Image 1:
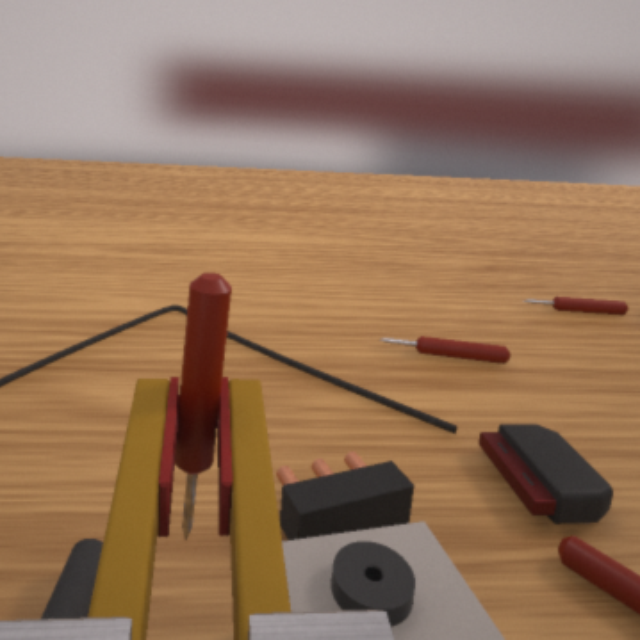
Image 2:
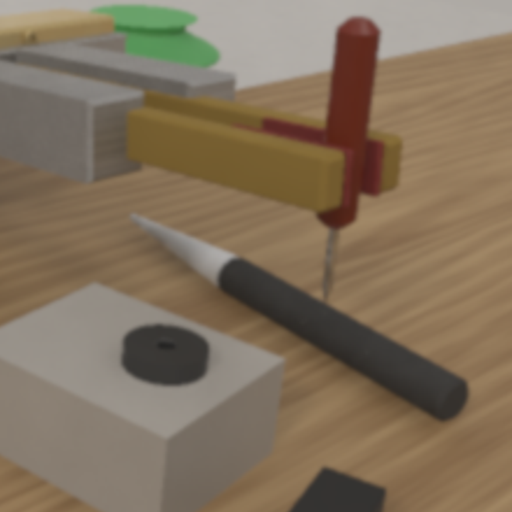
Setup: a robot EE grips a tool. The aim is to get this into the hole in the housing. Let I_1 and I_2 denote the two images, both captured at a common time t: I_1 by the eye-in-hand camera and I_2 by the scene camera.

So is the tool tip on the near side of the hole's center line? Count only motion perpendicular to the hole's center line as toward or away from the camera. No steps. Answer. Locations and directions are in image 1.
No
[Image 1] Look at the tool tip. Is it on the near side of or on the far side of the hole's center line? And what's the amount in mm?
0.9 mm to the far side
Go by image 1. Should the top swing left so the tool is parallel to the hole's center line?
Yes
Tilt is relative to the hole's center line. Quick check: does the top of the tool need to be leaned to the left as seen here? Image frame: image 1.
Yes.
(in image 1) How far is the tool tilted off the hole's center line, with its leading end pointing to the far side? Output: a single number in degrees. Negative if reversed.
-1
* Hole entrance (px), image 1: (373,572)
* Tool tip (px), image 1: (185,540)
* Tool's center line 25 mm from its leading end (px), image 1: (195,437)
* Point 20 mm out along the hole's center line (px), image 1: (383,489)
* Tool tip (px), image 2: (325,301)
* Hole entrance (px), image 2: (166,344)
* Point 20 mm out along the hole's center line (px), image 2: (174,250)
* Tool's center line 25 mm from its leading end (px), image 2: (339,192)
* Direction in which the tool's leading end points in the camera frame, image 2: [0.00, 0.91, 0.42]
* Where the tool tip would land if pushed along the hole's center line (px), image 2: (324,307)
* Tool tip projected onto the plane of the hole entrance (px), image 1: (185,545)
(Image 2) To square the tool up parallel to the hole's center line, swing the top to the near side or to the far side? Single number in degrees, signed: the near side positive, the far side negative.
-2
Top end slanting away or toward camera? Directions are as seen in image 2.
toward
